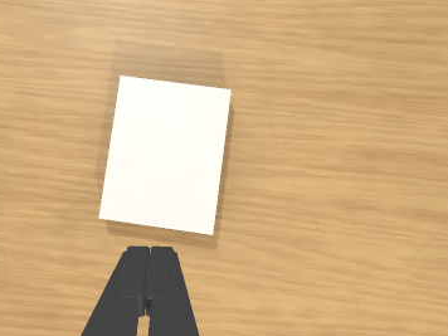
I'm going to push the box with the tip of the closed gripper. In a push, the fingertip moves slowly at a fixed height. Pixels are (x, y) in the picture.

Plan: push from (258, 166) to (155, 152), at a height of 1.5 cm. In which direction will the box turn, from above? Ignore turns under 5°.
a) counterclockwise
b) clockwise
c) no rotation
c

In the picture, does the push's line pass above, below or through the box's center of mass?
Through it

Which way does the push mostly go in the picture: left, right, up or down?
left
